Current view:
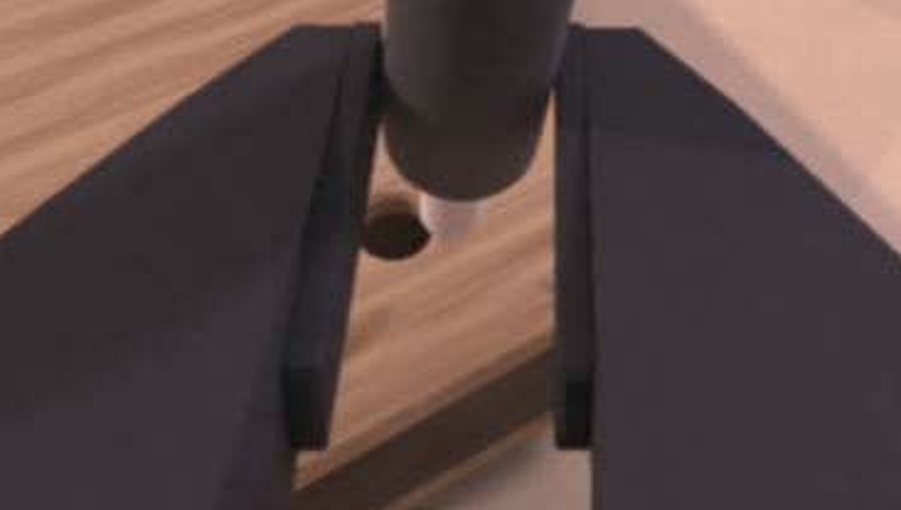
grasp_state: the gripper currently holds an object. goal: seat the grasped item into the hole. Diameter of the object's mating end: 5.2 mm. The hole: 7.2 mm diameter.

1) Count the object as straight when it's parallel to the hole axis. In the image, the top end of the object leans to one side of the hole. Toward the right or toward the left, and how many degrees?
Toward the right, 2°
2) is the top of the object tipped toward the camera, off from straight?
yes
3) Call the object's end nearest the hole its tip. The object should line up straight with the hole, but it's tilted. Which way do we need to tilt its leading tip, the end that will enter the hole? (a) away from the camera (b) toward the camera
b
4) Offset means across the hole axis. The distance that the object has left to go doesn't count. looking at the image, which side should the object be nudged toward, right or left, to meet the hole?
left
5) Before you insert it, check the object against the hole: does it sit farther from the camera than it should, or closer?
Closer
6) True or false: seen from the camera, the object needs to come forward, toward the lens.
False
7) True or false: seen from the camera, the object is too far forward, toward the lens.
True
